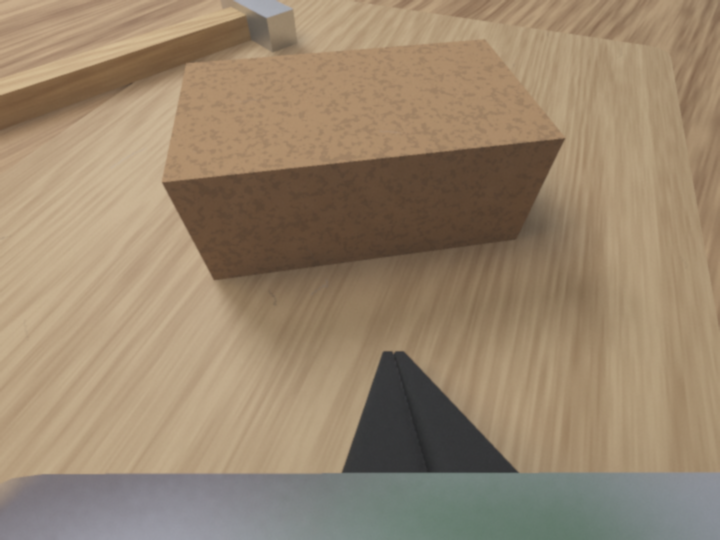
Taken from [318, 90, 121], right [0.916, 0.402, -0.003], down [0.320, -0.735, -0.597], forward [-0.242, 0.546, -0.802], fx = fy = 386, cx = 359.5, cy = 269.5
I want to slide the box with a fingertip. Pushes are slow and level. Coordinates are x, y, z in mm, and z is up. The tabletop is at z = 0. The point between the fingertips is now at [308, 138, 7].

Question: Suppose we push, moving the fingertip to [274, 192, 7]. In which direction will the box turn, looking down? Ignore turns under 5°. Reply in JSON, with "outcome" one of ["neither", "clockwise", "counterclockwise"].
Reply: {"outcome": "neither"}

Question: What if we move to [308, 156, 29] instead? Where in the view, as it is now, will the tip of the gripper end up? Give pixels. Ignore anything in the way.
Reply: [420, 279]

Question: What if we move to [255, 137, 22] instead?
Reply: [236, 283]
